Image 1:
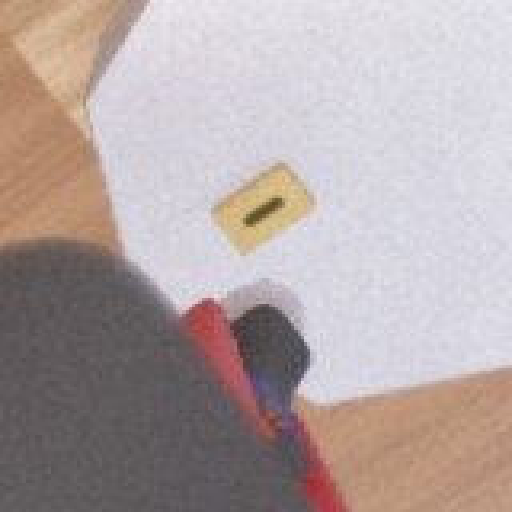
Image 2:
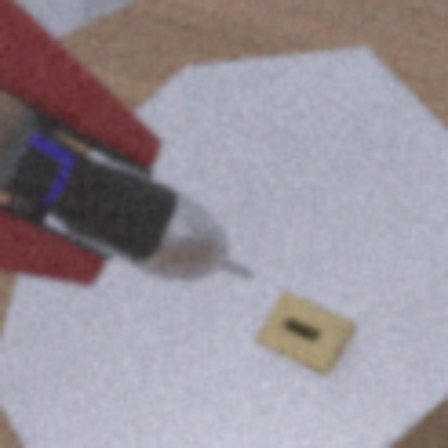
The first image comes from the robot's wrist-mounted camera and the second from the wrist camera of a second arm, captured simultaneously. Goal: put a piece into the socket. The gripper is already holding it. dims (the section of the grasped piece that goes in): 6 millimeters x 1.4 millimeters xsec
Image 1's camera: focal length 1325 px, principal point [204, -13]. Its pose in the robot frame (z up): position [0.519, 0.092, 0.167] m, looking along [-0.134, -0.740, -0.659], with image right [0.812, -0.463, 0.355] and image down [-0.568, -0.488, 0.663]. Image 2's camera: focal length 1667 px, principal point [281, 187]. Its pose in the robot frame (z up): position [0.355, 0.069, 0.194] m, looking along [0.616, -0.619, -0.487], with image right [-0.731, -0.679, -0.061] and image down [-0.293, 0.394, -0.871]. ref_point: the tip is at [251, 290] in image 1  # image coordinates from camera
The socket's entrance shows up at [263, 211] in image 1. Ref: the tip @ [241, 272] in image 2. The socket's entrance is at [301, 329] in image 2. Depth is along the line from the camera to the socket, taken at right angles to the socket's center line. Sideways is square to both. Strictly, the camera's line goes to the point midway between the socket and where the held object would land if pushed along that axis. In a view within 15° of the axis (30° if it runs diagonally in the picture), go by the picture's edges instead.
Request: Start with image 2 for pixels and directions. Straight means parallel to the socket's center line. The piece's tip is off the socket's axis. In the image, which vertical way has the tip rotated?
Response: Up
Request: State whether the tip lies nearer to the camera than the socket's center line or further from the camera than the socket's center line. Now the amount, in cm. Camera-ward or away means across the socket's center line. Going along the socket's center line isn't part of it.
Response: 0.27 cm nearer
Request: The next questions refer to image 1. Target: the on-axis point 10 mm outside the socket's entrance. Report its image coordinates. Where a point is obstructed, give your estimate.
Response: [266, 242]
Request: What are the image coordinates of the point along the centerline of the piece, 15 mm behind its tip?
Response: [245, 335]
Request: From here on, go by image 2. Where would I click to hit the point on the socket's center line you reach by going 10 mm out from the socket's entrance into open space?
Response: [266, 299]
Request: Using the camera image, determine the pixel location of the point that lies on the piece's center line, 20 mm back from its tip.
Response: [143, 222]
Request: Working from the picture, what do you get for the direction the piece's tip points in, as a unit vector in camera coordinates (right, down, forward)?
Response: [0.53, 0.32, 0.78]
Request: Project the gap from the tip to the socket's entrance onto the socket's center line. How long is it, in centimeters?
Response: 2.07 cm
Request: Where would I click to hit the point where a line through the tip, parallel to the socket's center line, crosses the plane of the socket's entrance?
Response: [316, 337]
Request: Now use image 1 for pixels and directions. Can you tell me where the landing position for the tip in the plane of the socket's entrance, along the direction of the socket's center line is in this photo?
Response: [246, 222]
